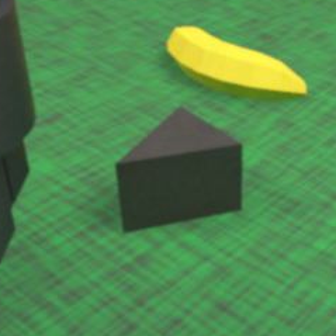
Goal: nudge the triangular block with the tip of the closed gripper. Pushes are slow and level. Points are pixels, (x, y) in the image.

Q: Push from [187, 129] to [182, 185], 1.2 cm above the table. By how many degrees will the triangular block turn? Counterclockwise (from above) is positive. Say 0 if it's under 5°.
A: 12
